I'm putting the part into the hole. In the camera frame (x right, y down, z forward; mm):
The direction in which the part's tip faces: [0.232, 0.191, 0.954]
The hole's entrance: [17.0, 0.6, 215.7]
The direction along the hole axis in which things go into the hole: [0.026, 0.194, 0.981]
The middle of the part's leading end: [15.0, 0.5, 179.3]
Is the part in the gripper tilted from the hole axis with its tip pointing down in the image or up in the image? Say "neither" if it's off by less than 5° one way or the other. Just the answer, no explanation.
neither
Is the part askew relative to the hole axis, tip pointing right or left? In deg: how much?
right, 12°
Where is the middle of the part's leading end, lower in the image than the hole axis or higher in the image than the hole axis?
lower
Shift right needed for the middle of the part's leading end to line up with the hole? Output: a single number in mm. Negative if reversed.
1.1
